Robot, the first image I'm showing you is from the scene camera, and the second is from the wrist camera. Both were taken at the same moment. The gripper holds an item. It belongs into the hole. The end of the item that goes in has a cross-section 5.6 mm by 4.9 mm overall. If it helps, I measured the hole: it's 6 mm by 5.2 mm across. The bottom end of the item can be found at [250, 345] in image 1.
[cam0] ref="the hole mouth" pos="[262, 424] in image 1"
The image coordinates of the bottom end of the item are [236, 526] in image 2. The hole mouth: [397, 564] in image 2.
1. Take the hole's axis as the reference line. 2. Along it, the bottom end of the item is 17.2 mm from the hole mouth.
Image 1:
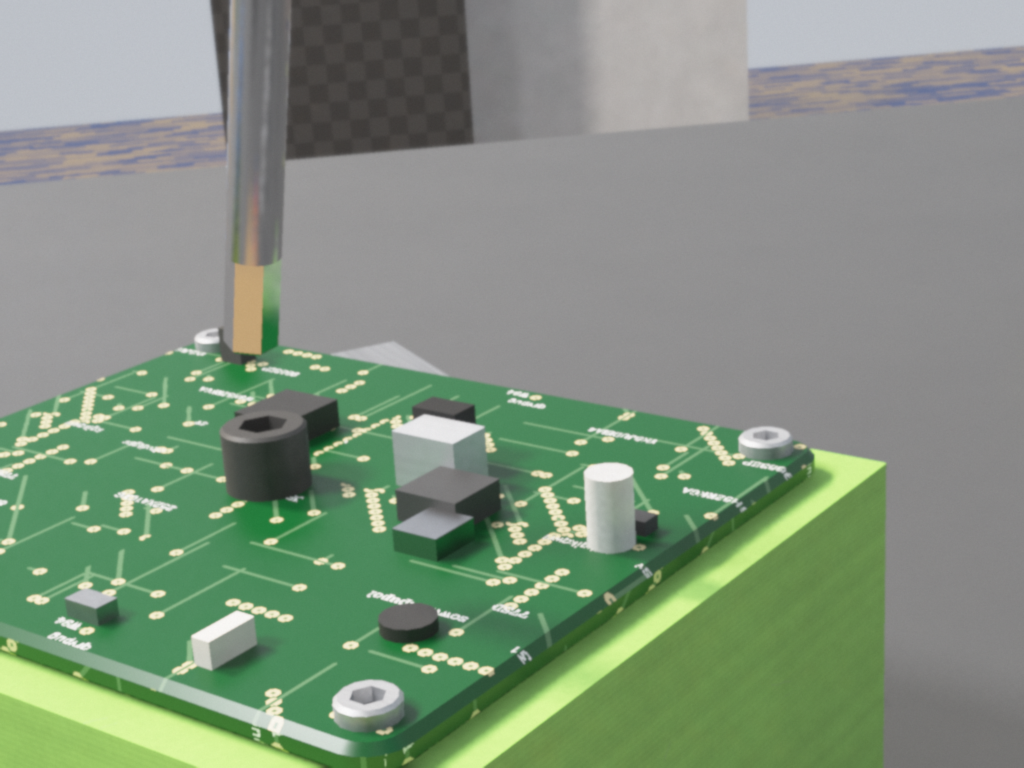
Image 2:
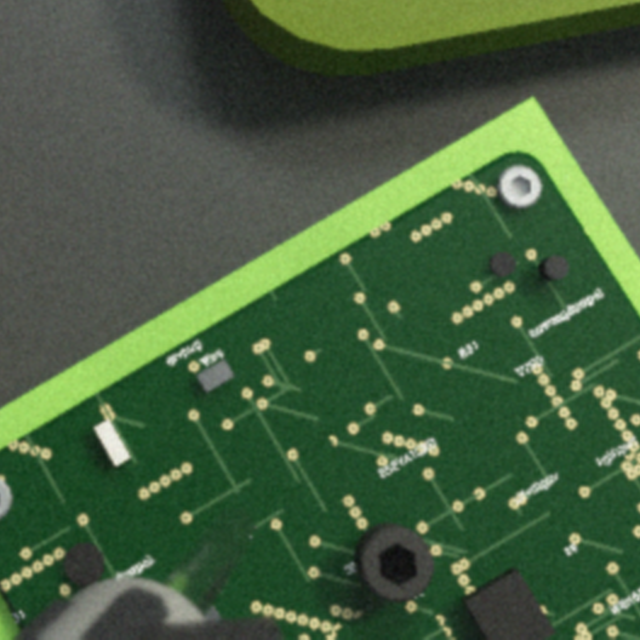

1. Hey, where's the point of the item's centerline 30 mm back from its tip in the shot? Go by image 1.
[259, 59]

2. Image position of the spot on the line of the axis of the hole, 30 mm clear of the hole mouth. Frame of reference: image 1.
[235, 173]

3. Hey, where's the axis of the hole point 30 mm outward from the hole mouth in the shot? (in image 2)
[435, 590]

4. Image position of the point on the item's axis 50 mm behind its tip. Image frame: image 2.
[178, 608]

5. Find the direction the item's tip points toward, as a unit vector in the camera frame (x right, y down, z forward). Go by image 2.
[0.23, 0.10, 0.97]

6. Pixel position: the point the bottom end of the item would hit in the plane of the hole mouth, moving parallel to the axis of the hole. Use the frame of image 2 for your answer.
[229, 516]

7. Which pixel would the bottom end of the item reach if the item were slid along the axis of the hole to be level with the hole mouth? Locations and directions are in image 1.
[268, 501]

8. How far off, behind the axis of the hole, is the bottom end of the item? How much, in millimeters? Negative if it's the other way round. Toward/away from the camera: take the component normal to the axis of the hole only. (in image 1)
-24.4

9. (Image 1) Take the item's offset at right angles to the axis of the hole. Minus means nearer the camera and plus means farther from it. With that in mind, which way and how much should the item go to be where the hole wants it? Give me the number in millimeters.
+24.4 mm

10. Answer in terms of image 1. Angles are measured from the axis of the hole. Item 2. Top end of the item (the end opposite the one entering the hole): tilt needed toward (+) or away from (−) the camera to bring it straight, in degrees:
-9°

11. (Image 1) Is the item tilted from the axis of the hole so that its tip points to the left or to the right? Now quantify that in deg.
left, 7 deg

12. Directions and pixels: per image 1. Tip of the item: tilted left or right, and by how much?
Left by 7°

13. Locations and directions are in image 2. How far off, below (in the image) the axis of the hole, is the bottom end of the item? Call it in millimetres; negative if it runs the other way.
-6.5

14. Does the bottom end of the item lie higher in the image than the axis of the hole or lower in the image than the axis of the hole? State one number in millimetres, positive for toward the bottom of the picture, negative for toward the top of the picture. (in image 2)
-6.5
